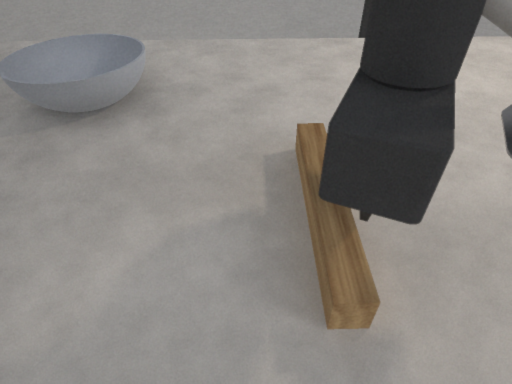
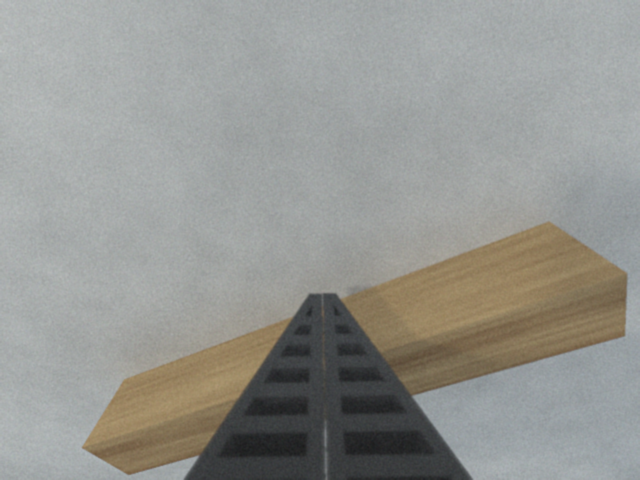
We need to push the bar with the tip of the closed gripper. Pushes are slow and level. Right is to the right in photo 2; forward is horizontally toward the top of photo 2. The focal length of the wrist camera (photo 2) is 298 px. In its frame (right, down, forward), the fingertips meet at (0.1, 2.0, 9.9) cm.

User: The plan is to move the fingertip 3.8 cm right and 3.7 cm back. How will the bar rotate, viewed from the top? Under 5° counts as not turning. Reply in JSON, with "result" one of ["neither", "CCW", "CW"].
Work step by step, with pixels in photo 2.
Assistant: The push goes from (322, 299) to (417, 370).
In photo 2, it goes mostly right.
The center of mass is at (314, 362).
The push's line passes above the center of mass.
Pushing right, above the center of mass, turns it clockwise.
Answer: {"result": "CW"}
